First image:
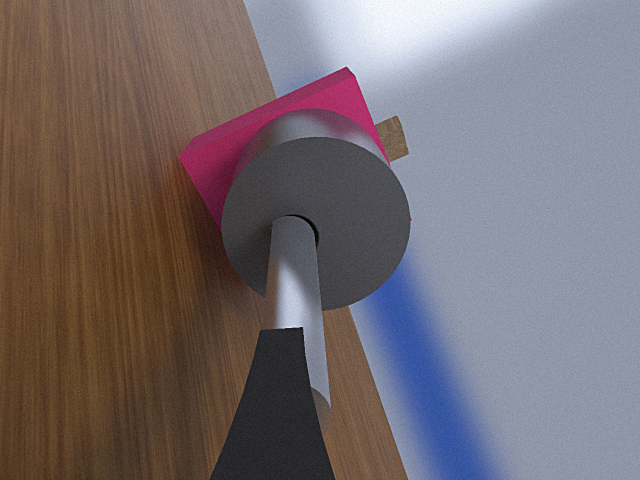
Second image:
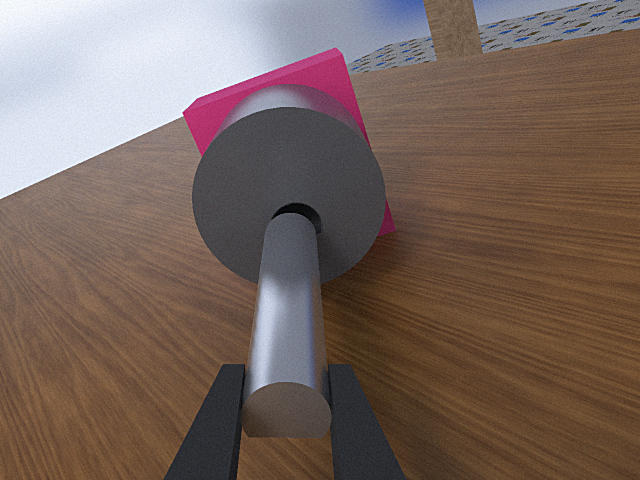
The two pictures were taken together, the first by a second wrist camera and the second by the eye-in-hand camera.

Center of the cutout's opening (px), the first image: (293, 238)
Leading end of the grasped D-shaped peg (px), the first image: (289, 239)
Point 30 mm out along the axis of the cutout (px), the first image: (293, 269)
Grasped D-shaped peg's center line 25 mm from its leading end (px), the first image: (288, 265)
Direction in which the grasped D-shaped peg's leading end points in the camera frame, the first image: [-0.03, -0.40, 0.92]
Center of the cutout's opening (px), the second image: (296, 227)
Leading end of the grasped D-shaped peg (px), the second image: (290, 236)
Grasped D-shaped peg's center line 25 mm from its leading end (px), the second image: (289, 263)
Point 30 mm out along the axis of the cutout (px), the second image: (297, 257)
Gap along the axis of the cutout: 6.7 mm
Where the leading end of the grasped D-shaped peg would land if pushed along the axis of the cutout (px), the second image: (290, 230)
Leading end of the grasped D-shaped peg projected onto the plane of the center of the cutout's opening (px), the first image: (289, 233)

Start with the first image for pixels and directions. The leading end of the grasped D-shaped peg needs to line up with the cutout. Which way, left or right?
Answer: Right

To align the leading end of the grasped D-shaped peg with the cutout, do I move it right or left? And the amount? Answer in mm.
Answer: 1.7 mm right

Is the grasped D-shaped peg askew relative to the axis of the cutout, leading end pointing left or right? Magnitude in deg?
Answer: 0°

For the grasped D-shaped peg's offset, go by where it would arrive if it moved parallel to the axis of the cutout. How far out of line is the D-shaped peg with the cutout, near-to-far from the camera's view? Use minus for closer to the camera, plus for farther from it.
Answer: -2.5 mm

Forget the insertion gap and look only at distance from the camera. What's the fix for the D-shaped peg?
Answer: Move it away from the camera.

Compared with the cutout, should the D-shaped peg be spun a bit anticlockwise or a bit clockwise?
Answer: anticlockwise
